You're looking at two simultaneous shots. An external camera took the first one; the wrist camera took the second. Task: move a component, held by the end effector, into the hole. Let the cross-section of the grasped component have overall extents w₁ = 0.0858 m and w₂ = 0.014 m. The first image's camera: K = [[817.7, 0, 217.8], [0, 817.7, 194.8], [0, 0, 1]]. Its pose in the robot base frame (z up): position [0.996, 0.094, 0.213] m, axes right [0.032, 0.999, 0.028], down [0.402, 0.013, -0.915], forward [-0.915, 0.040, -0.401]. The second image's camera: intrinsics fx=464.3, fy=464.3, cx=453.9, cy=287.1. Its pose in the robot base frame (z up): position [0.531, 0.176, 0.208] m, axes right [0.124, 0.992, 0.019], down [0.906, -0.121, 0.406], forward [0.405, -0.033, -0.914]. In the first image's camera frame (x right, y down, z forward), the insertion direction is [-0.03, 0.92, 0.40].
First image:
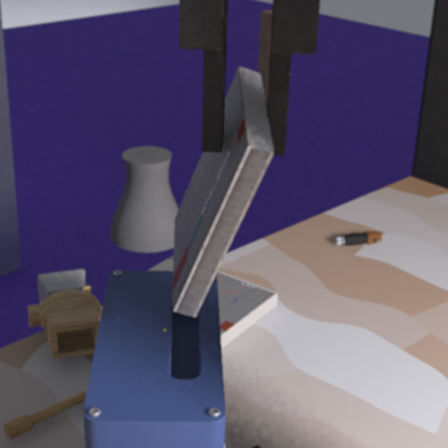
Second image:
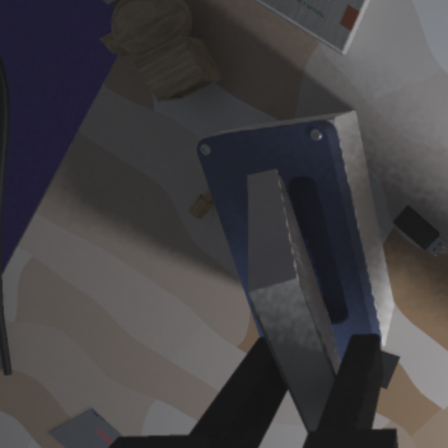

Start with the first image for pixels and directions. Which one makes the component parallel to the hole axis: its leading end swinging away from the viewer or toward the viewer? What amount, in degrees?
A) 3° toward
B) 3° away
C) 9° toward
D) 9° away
C
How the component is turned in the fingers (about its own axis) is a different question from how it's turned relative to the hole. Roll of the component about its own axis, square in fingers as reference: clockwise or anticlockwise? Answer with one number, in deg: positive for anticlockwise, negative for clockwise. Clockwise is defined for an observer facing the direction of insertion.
6
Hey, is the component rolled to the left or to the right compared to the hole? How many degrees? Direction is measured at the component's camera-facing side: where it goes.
Right, 2°
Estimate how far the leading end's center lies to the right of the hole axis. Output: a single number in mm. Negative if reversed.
-0.6
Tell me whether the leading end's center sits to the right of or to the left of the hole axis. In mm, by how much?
Left, 0.6 mm
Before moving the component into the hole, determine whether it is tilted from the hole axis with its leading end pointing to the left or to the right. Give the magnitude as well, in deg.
Left, 19°
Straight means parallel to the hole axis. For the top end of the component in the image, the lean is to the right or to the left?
right
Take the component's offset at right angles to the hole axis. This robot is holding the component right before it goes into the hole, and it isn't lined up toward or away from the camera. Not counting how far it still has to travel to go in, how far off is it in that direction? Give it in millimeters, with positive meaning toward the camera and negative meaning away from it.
-11.4 mm
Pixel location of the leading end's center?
(185, 263)
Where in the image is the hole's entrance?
(185, 330)
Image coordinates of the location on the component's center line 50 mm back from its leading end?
(217, 191)
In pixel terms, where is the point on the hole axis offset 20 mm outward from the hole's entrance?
(185, 299)
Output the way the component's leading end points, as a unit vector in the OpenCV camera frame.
[-0.35, 0.79, 0.50]
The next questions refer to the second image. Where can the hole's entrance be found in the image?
(319, 254)
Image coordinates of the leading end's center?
(293, 258)
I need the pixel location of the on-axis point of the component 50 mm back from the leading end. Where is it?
(303, 313)
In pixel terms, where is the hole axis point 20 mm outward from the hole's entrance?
(309, 267)
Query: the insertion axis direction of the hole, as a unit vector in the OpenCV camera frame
[-0.02, -0.41, 0.91]
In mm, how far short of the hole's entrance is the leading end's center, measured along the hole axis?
36.4 mm
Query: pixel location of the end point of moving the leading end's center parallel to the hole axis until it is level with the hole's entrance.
(313, 235)
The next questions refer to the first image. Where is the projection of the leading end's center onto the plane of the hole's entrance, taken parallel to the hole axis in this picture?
(184, 319)
